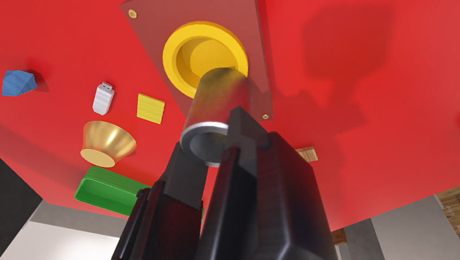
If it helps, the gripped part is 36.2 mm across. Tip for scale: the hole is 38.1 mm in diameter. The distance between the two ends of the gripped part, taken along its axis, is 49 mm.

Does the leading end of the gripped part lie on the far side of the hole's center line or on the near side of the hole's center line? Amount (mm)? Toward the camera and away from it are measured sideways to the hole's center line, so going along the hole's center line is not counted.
Far side, 11 mm
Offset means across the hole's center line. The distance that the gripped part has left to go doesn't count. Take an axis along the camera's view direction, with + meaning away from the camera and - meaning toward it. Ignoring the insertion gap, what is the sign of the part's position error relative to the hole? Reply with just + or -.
+
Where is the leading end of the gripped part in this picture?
(225, 91)
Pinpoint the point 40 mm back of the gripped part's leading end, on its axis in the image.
(216, 136)
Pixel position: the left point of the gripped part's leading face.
(198, 84)
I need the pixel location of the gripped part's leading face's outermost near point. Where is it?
(232, 68)
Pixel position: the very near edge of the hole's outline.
(210, 40)
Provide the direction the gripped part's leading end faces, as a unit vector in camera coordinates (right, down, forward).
[0.10, -0.73, 0.68]
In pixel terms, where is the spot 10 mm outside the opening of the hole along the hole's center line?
(202, 78)
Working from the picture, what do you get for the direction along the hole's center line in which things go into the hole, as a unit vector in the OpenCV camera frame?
[0.11, -0.74, 0.66]
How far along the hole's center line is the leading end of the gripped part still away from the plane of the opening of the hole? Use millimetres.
2 mm
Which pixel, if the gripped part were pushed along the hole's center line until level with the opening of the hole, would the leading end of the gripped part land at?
(225, 90)
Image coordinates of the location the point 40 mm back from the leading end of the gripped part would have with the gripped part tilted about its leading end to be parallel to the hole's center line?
(216, 137)
